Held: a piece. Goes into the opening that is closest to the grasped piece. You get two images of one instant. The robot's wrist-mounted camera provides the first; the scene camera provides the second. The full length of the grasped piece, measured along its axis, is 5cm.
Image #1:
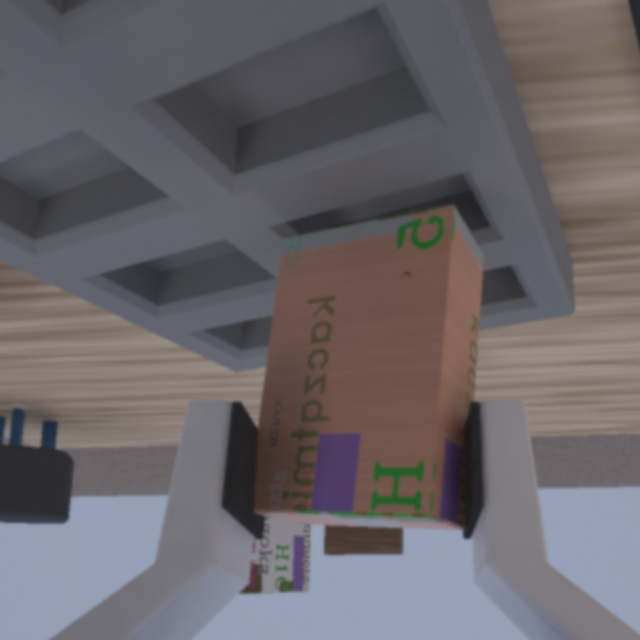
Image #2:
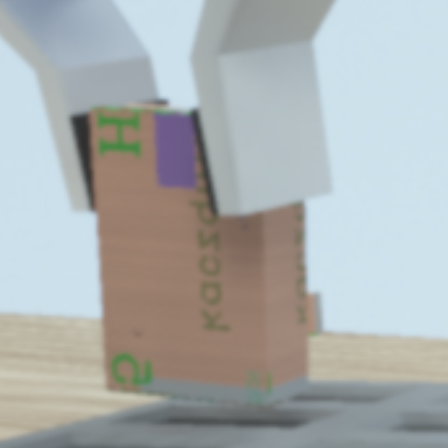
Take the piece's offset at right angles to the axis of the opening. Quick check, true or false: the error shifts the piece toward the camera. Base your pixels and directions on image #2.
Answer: True

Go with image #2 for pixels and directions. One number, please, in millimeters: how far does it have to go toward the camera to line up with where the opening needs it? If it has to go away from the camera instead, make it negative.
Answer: -3 mm

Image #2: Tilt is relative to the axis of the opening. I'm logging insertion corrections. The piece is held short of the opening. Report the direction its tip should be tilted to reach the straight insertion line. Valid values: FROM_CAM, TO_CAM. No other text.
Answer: TO_CAM

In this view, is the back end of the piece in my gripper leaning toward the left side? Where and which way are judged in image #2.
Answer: No

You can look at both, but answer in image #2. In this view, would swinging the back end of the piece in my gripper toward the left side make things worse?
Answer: No

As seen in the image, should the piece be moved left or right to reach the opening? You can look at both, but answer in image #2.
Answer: Right

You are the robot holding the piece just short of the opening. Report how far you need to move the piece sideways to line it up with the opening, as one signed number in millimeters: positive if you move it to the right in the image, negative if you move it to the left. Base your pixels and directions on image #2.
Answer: +3 mm

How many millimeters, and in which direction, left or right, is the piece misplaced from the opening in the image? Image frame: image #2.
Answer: 3 mm, left
